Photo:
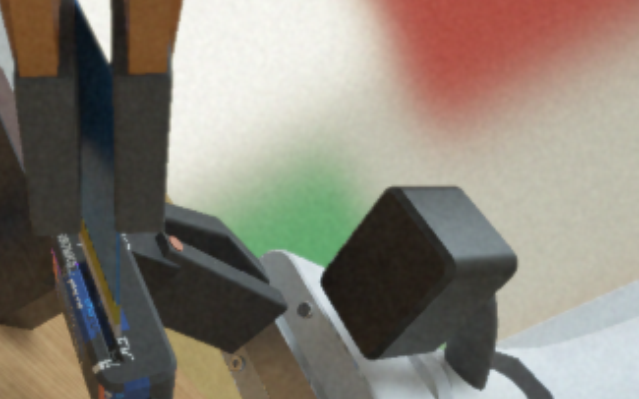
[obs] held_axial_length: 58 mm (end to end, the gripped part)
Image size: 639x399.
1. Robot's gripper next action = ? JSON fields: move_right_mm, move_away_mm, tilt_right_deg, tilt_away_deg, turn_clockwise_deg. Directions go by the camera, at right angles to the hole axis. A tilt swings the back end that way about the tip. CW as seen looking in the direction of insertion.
{"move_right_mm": -0.1, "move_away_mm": 0.0, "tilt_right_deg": 0, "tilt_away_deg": 0, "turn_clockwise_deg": 0}
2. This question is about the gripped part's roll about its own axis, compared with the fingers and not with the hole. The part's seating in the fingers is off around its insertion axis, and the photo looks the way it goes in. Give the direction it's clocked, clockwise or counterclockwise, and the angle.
counterclockwise, 16°
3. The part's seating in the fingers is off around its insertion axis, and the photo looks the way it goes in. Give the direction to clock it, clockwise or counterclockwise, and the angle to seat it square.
clockwise, 16°
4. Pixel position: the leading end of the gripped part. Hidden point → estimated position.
(98, 285)
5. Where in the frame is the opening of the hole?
(99, 309)
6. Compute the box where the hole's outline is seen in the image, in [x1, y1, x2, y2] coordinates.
[77, 260, 123, 364]
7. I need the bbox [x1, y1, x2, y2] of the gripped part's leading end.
[79, 238, 120, 337]
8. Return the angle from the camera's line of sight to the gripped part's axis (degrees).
37 degrees
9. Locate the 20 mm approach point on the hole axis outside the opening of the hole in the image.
(97, 246)
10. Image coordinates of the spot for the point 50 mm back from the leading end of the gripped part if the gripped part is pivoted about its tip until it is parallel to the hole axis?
(91, 75)
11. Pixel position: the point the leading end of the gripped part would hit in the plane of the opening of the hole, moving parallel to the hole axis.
(99, 309)
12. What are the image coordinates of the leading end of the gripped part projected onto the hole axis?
(98, 284)
